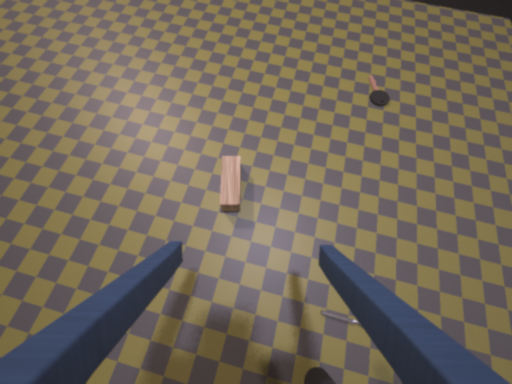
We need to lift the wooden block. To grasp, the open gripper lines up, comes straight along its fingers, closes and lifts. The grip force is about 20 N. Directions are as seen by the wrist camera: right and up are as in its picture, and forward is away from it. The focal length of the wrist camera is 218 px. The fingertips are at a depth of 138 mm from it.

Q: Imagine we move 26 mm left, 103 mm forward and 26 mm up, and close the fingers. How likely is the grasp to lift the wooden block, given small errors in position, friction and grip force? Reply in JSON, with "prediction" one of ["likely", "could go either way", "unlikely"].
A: {"prediction": "likely"}
